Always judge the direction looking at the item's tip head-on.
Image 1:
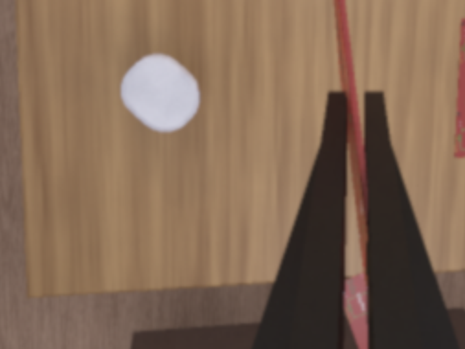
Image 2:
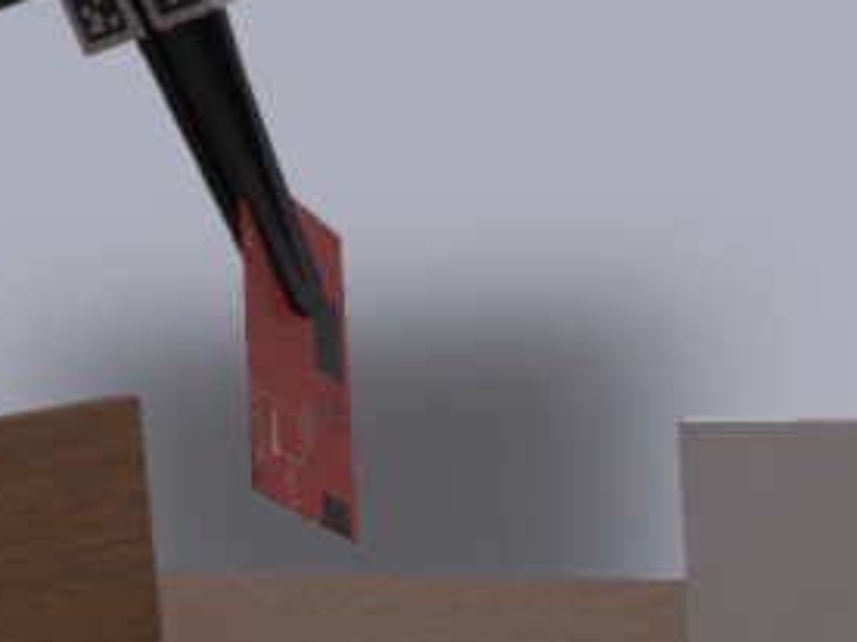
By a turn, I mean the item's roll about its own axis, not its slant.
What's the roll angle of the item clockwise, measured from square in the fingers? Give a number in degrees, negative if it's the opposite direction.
7
